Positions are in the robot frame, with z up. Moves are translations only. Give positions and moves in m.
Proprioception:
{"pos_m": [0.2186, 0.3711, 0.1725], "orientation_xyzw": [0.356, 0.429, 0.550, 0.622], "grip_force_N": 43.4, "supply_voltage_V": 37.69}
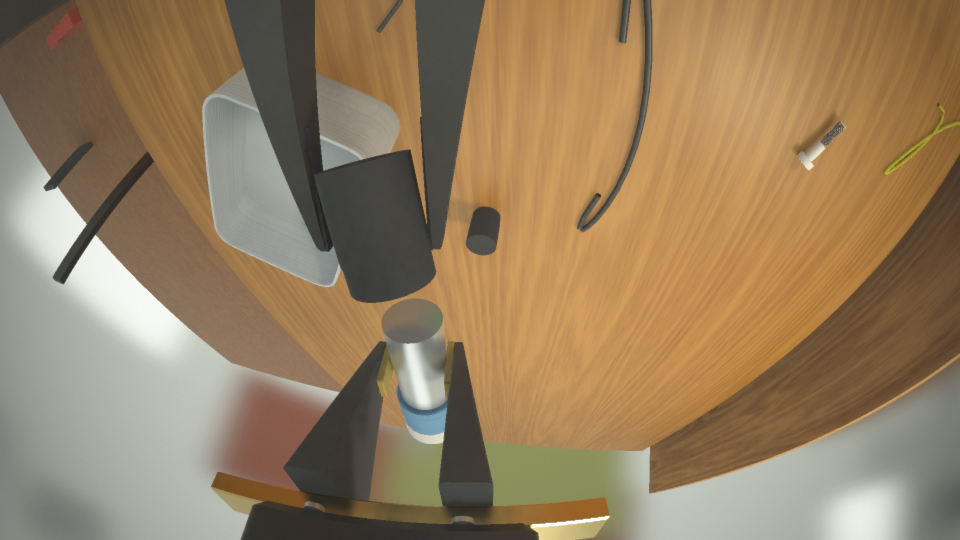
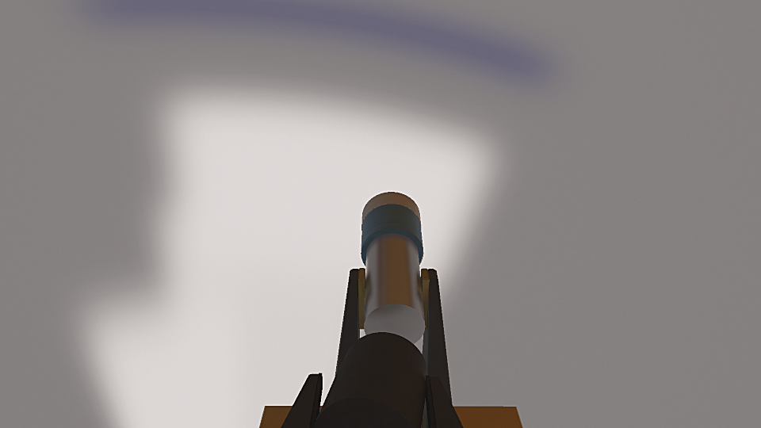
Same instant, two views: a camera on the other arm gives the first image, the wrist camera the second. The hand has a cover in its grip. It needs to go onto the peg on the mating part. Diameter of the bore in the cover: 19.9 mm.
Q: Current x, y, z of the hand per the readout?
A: [0.2186, 0.3711, 0.1725]
